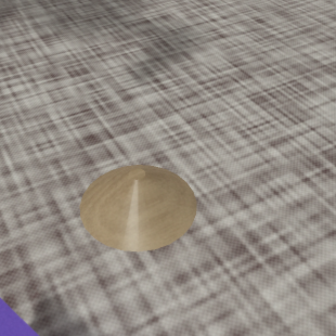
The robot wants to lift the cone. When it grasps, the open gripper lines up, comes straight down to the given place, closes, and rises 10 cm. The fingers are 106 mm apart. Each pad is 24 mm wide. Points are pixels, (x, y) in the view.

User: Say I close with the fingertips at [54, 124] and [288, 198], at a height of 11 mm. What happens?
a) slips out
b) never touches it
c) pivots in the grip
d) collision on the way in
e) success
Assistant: a
